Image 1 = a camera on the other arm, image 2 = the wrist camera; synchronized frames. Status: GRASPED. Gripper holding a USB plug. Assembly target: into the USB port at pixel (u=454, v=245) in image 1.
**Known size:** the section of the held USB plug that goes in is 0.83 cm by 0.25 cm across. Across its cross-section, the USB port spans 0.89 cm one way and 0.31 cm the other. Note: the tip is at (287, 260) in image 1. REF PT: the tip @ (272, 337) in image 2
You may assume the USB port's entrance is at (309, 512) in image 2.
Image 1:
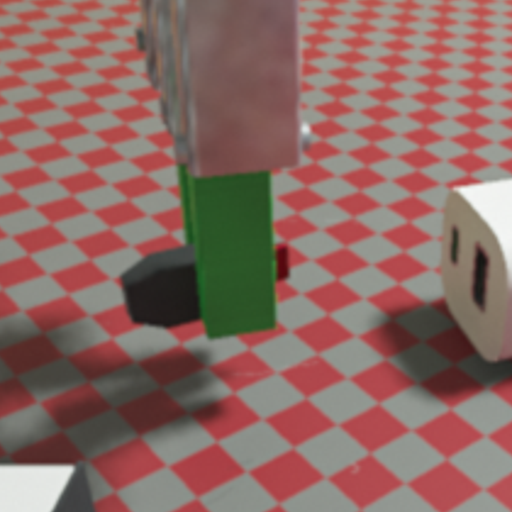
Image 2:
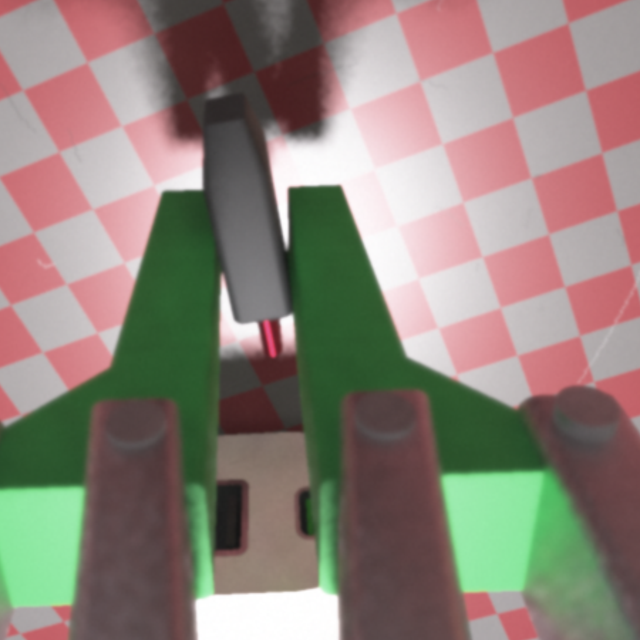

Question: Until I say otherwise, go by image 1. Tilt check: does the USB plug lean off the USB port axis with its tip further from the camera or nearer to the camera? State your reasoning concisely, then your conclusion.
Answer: If it were straight, the USB plug would be seen about 78° from end-on
It's seen about 73° from end-on
Its rear end leans 78 - 73 = 5° nearer to the camera, so its tip points further from the camera
Answer: Further
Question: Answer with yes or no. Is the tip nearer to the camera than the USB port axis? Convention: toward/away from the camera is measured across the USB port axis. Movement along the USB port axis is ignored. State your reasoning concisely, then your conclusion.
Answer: Image 1: tip at (287, 260), USB port at (454, 245)
Image 2: tip at (272, 337), USB port at (309, 512)
Let g be the gap along the axis, d the offset away from image 1's camera, and s the offset downward in image 1
s ≈ -3.0 mm
In image 1 it looks 32.9 mm out along the axis: 0.93 g + 0.37 d = 32.9
In image 2 it looks -3.1 mm across the axis (right is positive): 0.83 d - 0.55 s = -3.1
Solving: g = 37.7 mm, d = -5.7 mm
Answer: Yes
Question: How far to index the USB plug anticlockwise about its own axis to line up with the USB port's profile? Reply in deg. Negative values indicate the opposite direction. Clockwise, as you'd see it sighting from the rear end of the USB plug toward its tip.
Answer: -2
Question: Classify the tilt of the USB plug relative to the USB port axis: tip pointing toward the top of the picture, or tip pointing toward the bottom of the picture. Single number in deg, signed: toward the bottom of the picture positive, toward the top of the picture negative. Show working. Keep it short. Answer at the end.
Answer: Tip at (287, 260)
30 mm back along its center line: (132, 297)
If it were straight, that would be at (129, 287)
The difference has a component of 10.8 px toward the bottom of the picture
At about 5.45 px/mm, that's 10.8 / 5.45 = 2.0 mm
Its rear end leans asin(2.0 / 30) = 4° that way, so its tip points toward the top of the picture
Answer: -4
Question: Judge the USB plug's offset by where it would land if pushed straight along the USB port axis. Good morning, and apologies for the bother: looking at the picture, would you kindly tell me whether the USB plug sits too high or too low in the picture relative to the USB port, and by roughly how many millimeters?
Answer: Too high, by 3.0 mm
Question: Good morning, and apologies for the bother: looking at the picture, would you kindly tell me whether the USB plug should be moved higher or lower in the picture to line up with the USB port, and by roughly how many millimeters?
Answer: Lower, by 3.0 mm
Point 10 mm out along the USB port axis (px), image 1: (411, 253)
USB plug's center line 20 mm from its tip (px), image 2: (243, 198)
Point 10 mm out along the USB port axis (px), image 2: (306, 464)
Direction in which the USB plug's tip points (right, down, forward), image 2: [0.18, 0.88, 0.44]
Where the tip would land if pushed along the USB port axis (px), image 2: (290, 543)
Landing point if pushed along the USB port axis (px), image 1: (462, 230)
